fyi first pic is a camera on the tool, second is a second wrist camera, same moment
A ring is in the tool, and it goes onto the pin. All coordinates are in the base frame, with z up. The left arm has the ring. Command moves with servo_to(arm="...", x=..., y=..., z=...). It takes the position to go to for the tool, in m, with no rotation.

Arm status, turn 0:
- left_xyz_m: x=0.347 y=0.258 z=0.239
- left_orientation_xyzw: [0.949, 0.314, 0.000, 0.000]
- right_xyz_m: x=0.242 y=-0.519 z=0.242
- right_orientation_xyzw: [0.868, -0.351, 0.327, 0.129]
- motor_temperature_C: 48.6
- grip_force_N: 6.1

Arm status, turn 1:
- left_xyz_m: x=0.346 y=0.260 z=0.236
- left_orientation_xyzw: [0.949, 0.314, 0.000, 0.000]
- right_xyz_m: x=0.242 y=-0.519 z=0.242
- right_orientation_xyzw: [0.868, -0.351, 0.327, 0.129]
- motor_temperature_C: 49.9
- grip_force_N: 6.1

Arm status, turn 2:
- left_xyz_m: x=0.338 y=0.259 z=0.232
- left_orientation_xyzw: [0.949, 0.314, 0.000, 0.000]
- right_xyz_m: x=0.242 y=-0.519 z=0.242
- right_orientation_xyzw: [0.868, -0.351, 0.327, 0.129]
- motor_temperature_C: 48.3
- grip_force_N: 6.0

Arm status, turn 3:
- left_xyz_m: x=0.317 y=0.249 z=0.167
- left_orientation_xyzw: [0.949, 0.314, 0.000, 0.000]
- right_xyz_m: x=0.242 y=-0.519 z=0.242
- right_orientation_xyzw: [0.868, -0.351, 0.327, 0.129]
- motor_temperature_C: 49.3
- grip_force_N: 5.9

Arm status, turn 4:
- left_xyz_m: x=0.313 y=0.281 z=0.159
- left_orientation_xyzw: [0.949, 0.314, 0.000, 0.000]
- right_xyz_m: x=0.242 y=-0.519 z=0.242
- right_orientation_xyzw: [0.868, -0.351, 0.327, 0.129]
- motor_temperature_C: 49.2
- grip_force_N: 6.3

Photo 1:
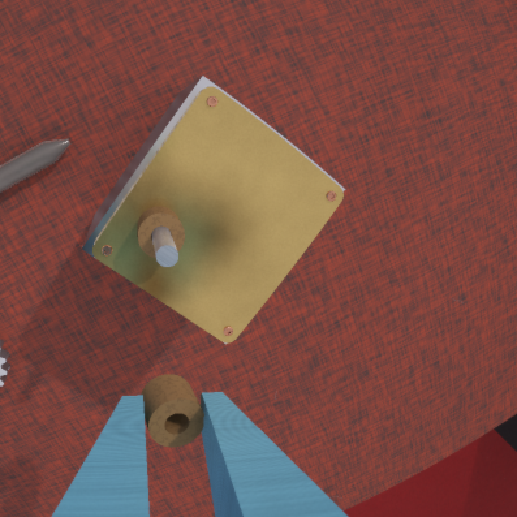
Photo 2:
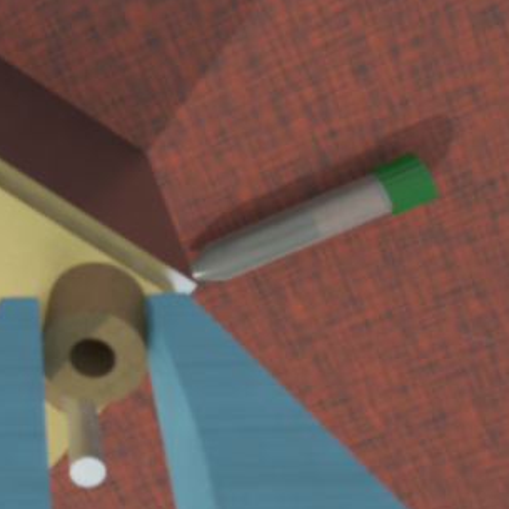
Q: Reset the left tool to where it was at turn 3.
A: servo_to(arm="left", x=0.317, y=0.249, z=0.167)
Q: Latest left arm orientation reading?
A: [0.949, 0.314, 0.000, 0.000]
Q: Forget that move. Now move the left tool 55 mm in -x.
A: servo_to(arm="left", x=0.258, y=0.281, z=0.159)
